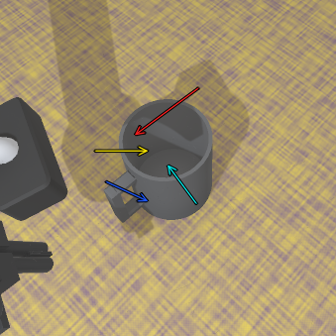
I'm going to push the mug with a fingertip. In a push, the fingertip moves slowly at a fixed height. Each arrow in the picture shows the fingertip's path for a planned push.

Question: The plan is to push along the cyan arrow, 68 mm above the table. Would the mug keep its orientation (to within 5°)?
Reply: Yes
